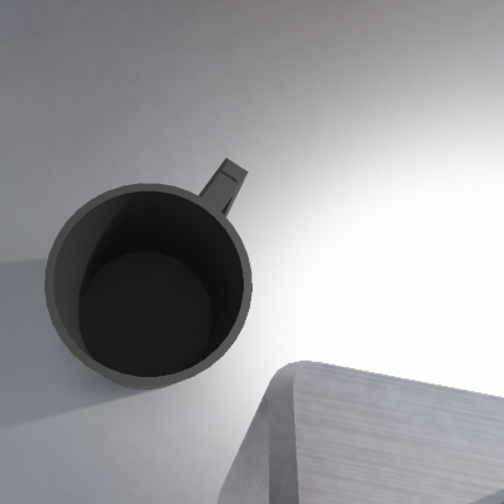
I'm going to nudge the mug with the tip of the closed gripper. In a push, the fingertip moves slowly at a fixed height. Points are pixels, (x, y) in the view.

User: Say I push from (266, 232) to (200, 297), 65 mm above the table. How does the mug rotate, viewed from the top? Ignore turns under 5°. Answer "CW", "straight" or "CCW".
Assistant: CW
